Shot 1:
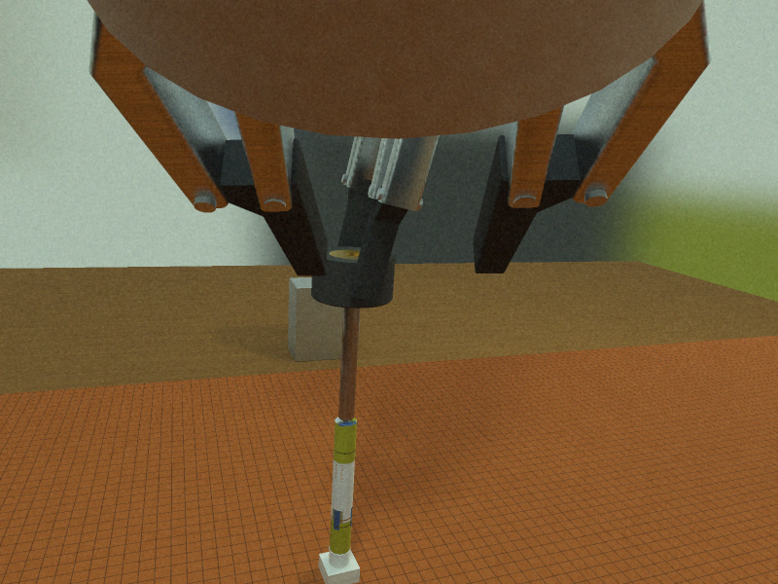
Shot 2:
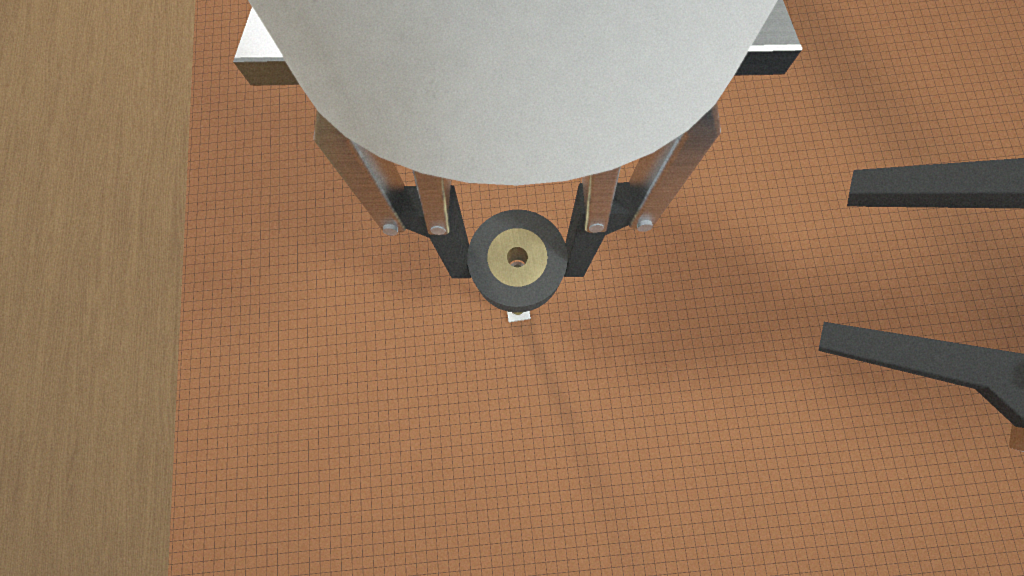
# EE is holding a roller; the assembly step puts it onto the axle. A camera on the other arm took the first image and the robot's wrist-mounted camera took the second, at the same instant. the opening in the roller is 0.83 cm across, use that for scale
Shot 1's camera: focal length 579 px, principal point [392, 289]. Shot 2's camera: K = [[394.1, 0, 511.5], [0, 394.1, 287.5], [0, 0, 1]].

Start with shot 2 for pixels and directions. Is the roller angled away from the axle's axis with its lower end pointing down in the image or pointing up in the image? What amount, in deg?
0°
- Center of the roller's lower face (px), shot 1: [352, 297]
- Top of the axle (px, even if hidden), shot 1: [351, 299]
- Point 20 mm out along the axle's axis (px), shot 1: [353, 259]
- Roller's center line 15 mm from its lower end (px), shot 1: [353, 266]
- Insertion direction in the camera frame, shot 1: [-0.06, 0.97, 0.25]
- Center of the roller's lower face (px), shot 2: [517, 268]
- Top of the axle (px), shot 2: [517, 269]
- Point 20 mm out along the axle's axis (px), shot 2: [517, 258]
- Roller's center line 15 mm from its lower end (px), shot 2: [517, 260]
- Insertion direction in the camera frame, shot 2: [0.02, 0.17, 0.98]
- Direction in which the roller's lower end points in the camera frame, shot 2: [0.02, 0.17, 0.98]
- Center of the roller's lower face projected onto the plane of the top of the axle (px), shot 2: [517, 269]
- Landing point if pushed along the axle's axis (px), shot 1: [351, 299]
